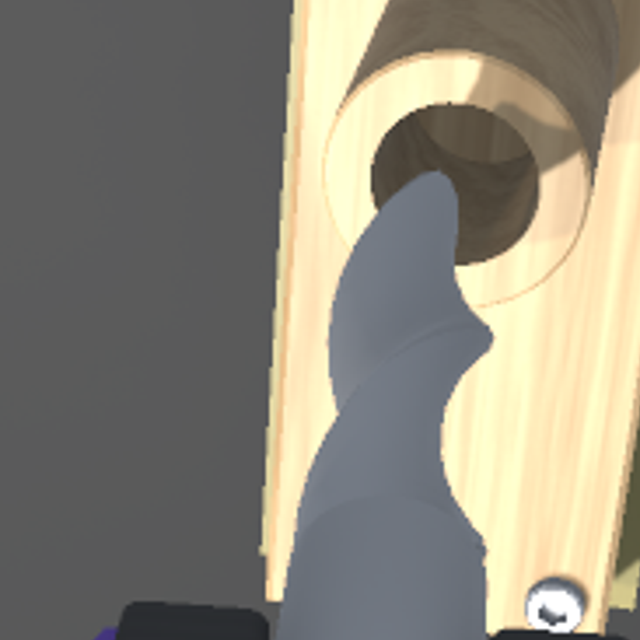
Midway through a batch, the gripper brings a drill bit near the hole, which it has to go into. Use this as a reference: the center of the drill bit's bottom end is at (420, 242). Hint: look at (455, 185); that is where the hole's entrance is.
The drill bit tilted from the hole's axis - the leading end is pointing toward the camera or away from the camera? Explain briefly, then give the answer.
Leading end at (420, 242)
50 mm back along its center line: (385, 594)
If it were straight, that would be at (301, 598)
The difference has a component of 27.9 px toward the camera
At about 14.75 px/mm, that's 27.9 / 14.75 = 1.9 mm
Its tail end leans asin(1.9 / 50) = 2° that way, so its leading end points away from the camera
=> Away

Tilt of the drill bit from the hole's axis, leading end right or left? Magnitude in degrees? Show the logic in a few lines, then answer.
Leading end at (420, 242)
50 mm back along its center line: (385, 594)
If it were straight, that would be at (301, 598)
The difference has a component of 78.8 px right
At about 17.69 px/mm, that's 78.8 / 17.69 = 4.5 mm
Its tail end leans asin(4.5 / 50) = 5° that way, so its leading end points left
=> 5 degrees left

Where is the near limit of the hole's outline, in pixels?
(480, 107)

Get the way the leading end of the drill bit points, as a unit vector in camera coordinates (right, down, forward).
[0.02, -0.56, 0.83]

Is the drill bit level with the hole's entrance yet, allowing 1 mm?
No

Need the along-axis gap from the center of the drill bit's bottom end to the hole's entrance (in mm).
11.1

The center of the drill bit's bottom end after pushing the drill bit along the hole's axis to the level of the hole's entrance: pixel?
(440, 184)
